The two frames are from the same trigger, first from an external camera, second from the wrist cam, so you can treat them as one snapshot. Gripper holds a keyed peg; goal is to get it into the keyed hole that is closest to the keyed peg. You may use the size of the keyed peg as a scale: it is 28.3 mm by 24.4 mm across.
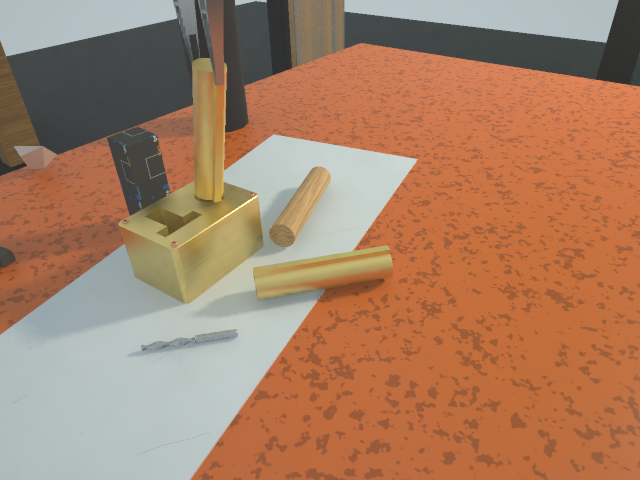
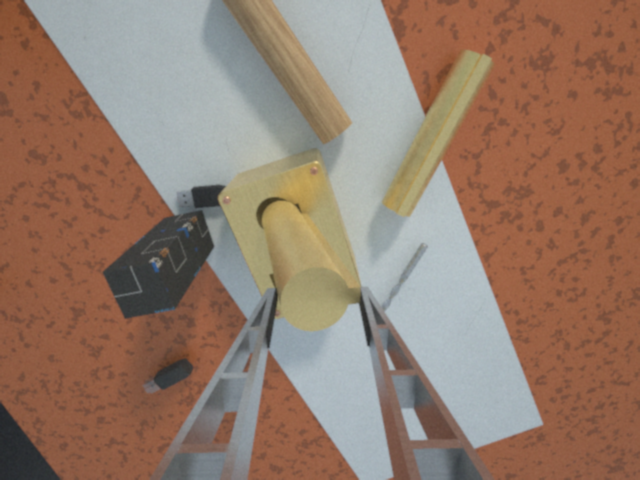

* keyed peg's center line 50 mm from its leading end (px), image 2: [292, 244]
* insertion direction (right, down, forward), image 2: [-0.01, -0.38, 0.92]
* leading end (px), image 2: [281, 219]
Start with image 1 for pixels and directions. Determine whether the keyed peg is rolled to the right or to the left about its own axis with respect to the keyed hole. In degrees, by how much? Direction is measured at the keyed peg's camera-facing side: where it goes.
left, 17.8 degrees
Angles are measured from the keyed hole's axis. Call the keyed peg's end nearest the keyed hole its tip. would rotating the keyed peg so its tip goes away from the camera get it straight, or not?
no
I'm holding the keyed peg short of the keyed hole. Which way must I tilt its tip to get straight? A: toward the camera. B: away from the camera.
A
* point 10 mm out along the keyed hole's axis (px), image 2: [274, 221]
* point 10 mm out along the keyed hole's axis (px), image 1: [206, 184]
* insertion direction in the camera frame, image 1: [0.03, 0.82, 0.57]
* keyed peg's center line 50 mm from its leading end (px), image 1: [209, 140]
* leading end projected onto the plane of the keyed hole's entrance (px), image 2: [282, 217]
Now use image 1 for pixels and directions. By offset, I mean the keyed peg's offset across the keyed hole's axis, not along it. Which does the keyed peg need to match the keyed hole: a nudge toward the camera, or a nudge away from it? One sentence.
It needs a nudge away from the camera.
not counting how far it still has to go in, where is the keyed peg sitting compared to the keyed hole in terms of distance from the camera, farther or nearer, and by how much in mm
nearer, 4.2 mm
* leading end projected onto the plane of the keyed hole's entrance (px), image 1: [209, 196]
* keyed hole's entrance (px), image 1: [208, 194]
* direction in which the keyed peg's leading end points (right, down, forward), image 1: [-0.15, 0.75, 0.65]
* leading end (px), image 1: [208, 191]
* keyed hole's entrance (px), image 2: [275, 215]
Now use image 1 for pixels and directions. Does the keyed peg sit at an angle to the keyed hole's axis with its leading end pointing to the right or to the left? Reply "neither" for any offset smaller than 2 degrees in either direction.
left
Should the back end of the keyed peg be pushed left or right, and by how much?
Left, 8.3°
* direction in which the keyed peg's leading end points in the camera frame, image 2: [-0.20, -0.30, 0.93]
